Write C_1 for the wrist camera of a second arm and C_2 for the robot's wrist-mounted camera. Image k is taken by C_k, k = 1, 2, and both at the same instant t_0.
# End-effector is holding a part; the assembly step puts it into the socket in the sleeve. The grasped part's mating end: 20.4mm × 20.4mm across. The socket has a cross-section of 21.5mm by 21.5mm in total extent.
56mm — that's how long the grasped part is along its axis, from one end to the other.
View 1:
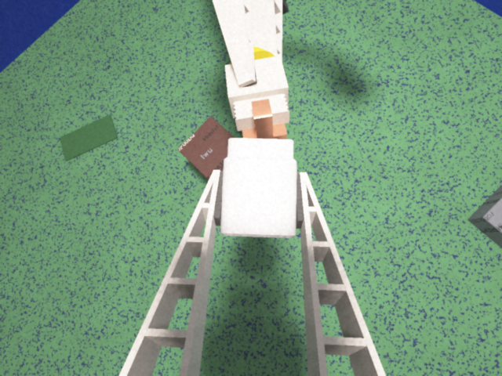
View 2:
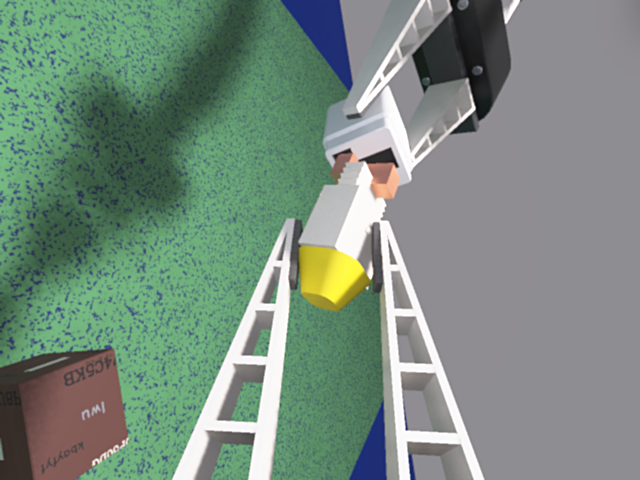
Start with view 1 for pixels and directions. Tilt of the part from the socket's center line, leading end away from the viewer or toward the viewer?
toward

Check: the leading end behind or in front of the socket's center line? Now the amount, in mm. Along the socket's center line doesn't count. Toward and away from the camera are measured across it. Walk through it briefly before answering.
View 1: leading end at (264, 132), socket at (260, 147)
View 2: leading end at (372, 171), socket at (368, 167)
Let g be the gap along the axis, d the offset away from view 1's camera, and s the offset to the right in view 1
s ≈ 1.7 mm
In view 1 it looks 6.7 mm out along the axis: 0.96 g - 0.26 d = 6.7
In view 2 it looks 1.4 mm across the axis (right is positive): -0.94 d - 0.34 s = 1.4
Solving: g = 6.4 mm, d = -2.1 mm
So: 2.1 mm in front

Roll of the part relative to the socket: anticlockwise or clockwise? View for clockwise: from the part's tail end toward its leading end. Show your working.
Across its leading end, its midline runs from (243, 136) to (286, 129)
Matched to the socket, that would run from (243, 134) to (286, 130)
So it's rolled about 4° clockwise
So: clockwise

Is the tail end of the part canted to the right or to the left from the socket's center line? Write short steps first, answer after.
Leading end at (264, 132)
30 mm back along its center line: (256, 88)
If it were straight, that would be at (266, 70)
The difference has a component of 9.6 px to the left
At about 2.06 px/mm, that's 9.6 / 2.06 = 4.7 mm
Its tail end leans asin(4.7 / 30) = 9° that way, so its leading end points to the right
So: left
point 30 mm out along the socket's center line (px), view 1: (262, 85)
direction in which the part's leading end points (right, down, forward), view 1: [0.11, 0.85, -0.52]
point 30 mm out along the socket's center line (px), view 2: (370, 214)
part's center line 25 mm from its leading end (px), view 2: (351, 224)
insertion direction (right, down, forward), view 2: [0.08, -0.68, 0.73]
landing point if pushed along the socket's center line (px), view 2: (372, 162)
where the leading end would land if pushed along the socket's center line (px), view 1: (264, 146)

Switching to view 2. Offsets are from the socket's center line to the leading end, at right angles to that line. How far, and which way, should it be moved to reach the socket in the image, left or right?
1.4 mm left

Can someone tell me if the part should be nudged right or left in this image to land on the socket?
It should be nudged left.
